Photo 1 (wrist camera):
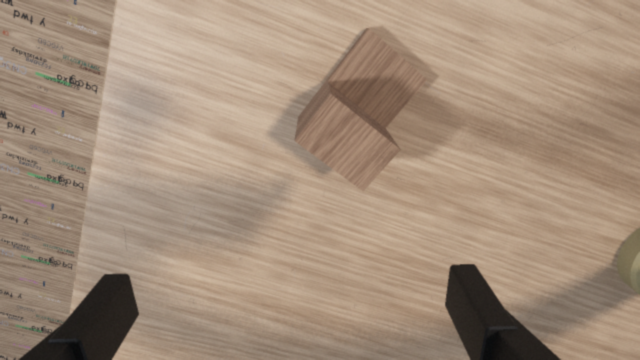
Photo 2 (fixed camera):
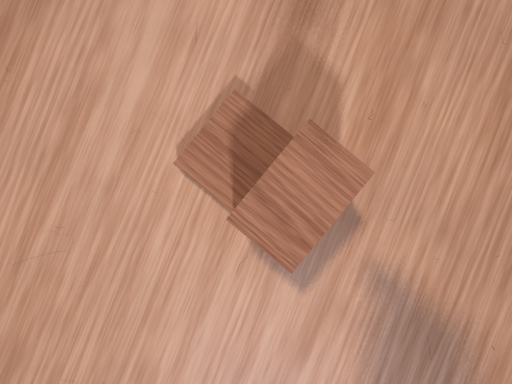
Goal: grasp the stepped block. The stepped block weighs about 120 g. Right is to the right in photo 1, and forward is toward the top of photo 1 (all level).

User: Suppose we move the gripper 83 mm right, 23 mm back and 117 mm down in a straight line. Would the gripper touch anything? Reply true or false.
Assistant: false
